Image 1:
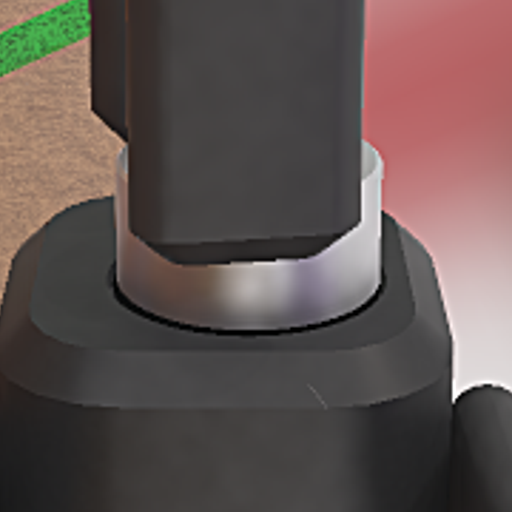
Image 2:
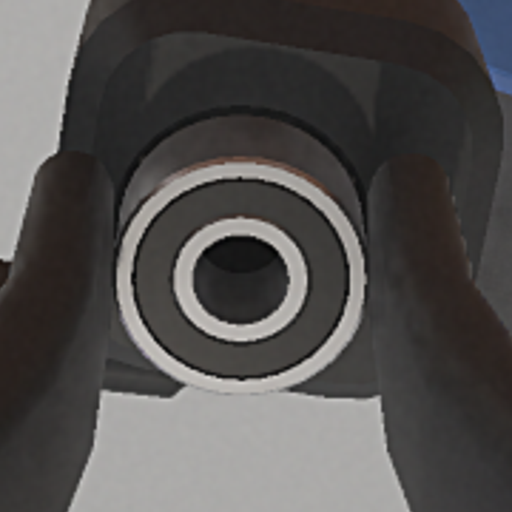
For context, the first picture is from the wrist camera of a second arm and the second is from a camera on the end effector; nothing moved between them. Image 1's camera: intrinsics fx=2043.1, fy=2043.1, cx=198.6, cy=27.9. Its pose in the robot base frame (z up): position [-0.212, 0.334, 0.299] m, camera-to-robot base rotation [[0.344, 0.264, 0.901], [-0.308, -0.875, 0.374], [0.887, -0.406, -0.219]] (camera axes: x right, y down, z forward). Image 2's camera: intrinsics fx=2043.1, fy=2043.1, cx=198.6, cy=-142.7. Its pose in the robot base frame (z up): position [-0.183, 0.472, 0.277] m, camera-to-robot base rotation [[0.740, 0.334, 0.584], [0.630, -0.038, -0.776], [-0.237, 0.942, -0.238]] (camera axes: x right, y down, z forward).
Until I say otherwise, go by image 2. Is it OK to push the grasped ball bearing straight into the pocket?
Yes. It's lined up and straight, so push it straight in.
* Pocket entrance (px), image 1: (246,276)
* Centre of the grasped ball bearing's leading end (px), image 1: (247,274)
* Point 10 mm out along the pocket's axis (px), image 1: (246,124)
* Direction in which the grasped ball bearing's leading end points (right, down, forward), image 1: [0.00, 0.96, 0.28]
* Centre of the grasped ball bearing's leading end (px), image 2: (240,230)
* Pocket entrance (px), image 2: (241,228)
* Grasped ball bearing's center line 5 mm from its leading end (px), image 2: (240,261)
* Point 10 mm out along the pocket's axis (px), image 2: (241,292)
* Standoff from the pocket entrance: 0.2 mm
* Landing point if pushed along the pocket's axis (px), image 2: (240,229)
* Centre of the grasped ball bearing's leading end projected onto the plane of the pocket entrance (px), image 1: (247,276)
